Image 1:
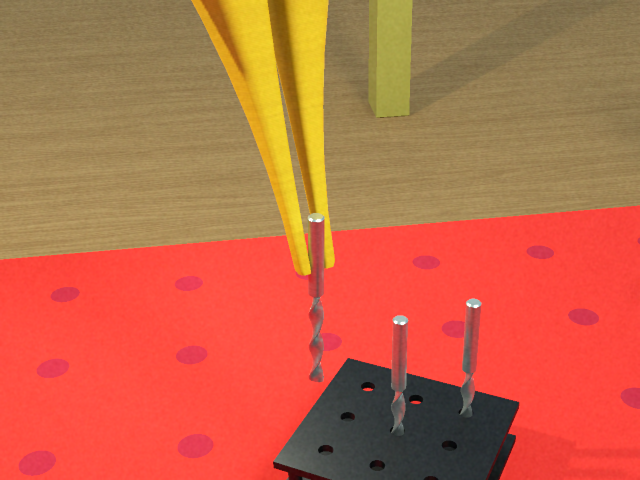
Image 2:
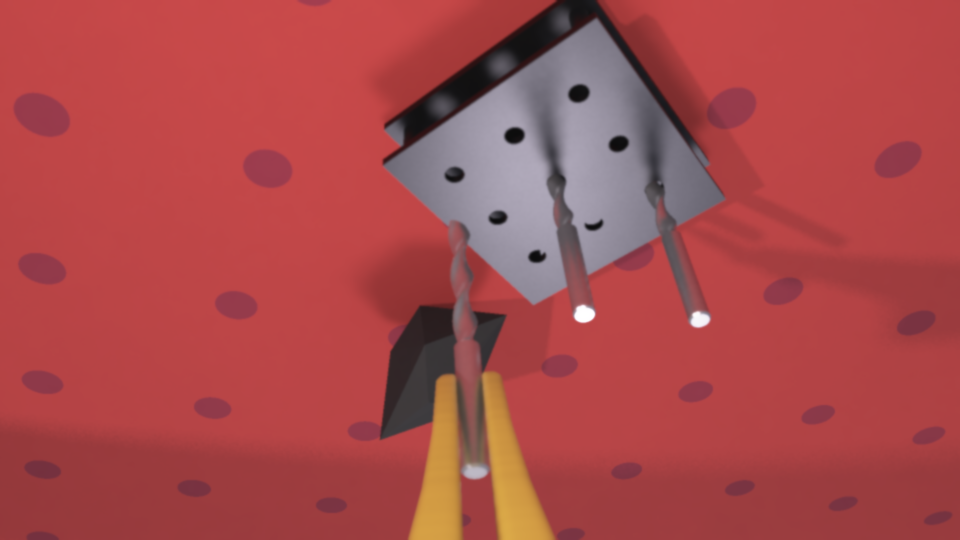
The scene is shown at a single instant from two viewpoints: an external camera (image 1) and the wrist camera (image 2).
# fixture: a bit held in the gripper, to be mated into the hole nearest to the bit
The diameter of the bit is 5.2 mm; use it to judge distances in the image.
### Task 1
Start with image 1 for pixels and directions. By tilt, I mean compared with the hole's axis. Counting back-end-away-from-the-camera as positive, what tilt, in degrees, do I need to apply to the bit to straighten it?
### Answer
2 degrees
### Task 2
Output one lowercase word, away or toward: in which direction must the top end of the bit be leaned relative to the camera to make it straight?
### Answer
away
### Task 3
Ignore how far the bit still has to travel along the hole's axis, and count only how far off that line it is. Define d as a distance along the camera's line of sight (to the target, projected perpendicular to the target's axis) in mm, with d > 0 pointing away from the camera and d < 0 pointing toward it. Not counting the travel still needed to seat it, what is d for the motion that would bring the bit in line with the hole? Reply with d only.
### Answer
-5.0
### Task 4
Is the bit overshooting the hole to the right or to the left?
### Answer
left
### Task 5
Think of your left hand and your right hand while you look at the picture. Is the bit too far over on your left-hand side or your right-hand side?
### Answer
It's too far over on the left-hand side.
